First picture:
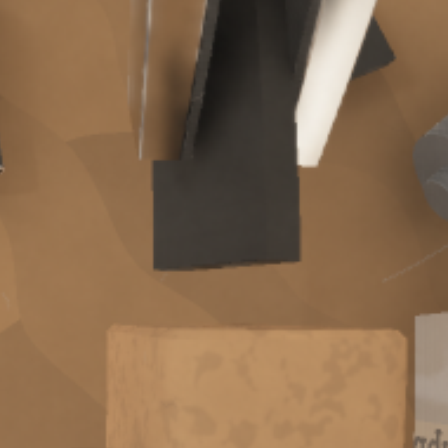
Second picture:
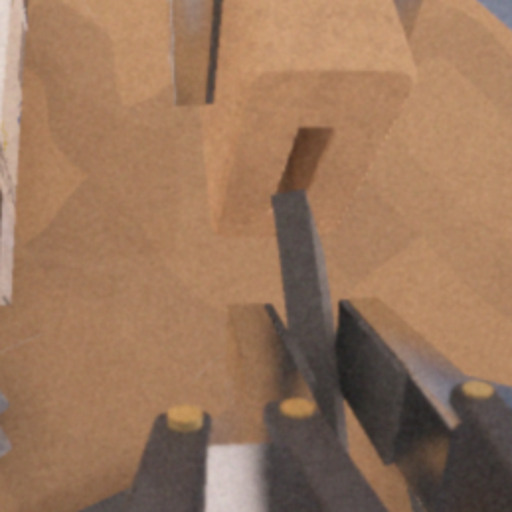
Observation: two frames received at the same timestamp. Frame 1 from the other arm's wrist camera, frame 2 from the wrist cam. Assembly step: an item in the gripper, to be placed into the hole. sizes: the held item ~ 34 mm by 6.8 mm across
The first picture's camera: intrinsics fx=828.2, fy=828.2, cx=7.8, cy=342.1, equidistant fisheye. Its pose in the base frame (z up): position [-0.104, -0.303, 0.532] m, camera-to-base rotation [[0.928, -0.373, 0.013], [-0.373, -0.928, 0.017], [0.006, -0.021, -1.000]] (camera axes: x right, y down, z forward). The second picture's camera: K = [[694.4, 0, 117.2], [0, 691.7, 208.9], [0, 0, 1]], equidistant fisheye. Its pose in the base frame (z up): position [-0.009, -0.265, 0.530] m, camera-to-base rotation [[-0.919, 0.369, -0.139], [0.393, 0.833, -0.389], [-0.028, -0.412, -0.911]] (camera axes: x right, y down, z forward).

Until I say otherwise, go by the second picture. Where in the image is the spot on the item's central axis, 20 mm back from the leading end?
(312, 314)

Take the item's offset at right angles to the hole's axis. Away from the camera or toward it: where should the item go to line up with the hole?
Toward it

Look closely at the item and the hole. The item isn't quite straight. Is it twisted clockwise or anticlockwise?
anticlockwise

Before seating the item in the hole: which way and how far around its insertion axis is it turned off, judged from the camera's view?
counterclockwise 20°

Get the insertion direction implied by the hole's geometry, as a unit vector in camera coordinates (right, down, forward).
[-0.02, -0.89, 0.46]

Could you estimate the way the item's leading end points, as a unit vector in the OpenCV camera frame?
[-0.02, -0.89, 0.46]

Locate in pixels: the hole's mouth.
(299, 173)

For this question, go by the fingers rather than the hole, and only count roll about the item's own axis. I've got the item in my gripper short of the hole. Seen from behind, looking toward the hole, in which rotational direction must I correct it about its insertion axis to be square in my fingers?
Clockwise

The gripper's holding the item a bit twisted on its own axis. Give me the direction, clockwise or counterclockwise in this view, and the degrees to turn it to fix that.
Clockwise, 20°

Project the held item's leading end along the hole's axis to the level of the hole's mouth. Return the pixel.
(293, 185)

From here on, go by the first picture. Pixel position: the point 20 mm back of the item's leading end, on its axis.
(218, 150)

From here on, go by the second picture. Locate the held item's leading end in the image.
(300, 226)

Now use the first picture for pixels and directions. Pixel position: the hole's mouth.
(227, 326)

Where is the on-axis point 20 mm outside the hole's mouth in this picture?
(226, 204)

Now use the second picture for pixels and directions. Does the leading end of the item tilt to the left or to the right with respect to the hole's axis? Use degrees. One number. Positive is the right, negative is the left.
0

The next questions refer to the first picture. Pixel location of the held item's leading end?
(221, 266)

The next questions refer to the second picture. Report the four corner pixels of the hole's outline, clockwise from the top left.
(299, 129), (334, 128), (299, 209), (269, 210)

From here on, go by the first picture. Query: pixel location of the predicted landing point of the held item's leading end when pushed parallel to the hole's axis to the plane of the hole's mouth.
(221, 325)

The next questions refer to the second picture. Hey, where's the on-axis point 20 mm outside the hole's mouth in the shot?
(313, 259)
